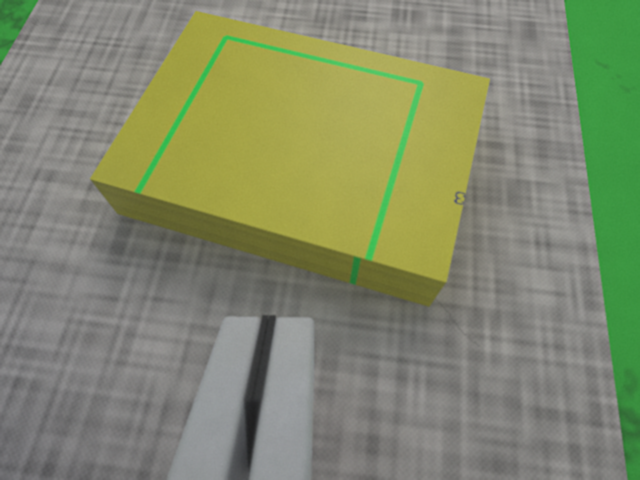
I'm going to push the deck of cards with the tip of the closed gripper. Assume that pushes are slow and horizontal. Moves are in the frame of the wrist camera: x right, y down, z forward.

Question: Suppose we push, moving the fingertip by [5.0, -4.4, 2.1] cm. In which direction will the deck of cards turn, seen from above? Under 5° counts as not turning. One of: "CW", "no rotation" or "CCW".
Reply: CCW

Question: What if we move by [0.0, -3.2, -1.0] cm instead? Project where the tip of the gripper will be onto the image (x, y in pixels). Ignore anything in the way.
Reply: [265, 208]

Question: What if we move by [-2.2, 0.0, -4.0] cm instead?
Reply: [99, 404]

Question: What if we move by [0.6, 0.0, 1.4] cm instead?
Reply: [299, 334]

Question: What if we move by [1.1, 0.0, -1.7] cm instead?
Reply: [313, 365]
